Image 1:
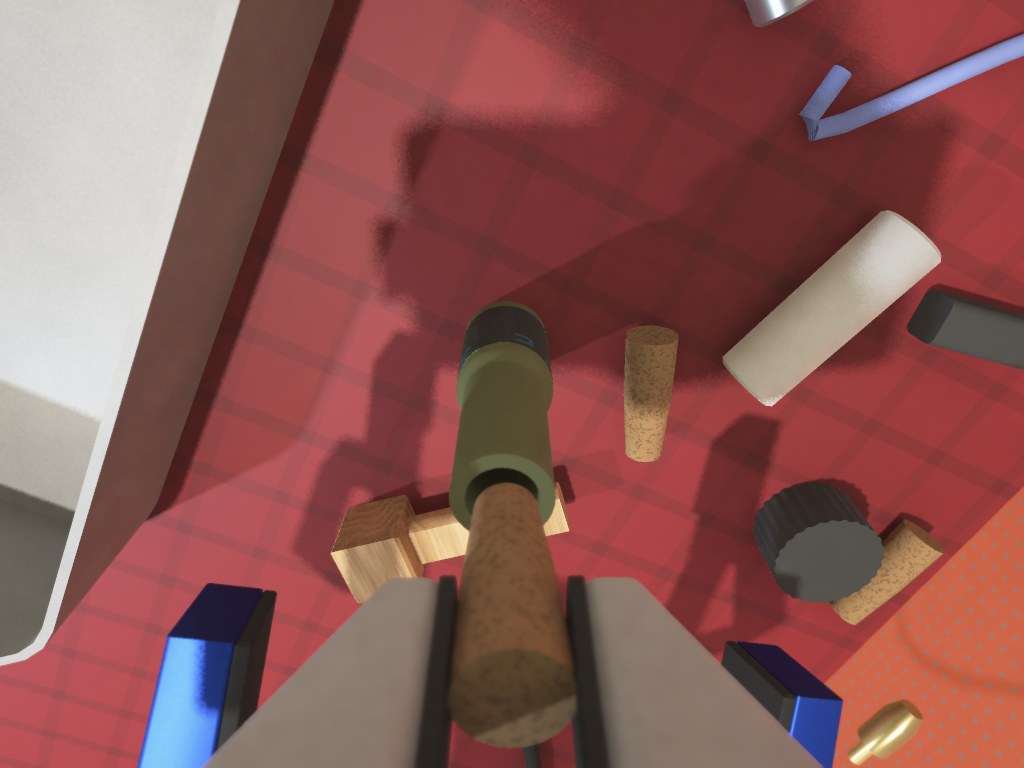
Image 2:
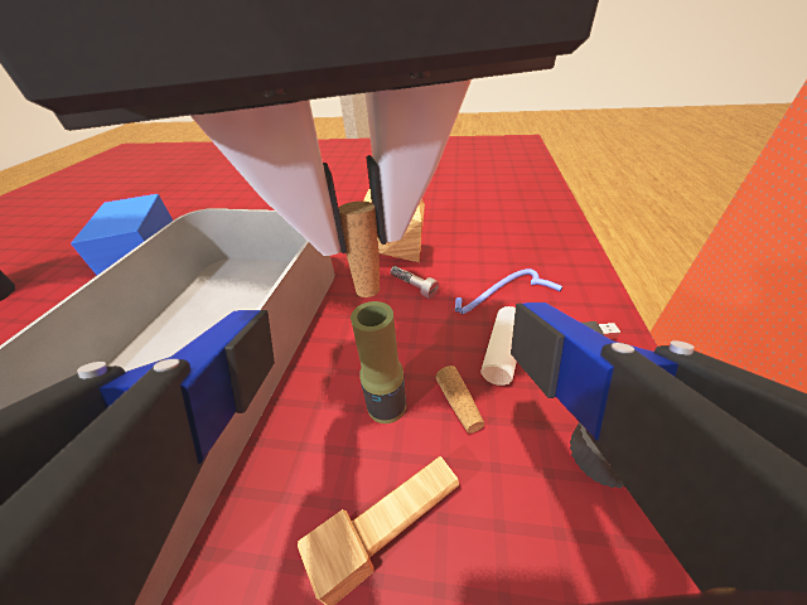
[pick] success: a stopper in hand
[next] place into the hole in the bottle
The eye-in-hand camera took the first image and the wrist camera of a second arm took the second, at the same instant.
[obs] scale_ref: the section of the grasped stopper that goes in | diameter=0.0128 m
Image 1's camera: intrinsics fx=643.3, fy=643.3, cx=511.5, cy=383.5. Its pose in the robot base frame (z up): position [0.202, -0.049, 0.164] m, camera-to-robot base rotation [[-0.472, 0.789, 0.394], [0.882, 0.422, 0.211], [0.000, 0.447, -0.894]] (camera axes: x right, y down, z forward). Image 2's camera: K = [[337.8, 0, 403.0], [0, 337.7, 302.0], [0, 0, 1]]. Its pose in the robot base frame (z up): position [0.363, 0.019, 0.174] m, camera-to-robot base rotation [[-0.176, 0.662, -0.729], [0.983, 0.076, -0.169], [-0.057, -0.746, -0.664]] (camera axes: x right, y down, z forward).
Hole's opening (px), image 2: [372, 315]
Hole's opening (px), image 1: [502, 499]
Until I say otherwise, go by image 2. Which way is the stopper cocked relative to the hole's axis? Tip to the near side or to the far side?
Near side
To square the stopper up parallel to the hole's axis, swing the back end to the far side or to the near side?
Near side
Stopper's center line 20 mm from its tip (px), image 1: [509, 596]
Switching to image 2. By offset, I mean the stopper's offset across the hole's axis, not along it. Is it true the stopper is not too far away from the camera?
No
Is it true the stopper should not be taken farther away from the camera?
Yes
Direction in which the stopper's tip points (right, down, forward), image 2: [0.06, 0.81, 0.58]
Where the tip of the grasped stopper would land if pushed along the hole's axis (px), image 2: [370, 307]
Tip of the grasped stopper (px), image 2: [368, 290]
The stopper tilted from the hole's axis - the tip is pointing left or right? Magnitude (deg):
1.0° left
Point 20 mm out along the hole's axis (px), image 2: [366, 279]
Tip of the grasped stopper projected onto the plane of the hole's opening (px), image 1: [506, 474]
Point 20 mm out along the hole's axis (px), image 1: [500, 582]
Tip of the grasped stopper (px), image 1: [505, 511]
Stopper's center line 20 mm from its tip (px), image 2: [362, 247]
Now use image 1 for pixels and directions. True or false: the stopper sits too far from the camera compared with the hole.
False
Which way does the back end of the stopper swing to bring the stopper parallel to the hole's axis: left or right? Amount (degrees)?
1.7° left
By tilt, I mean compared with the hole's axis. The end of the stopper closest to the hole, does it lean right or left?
It leans left.
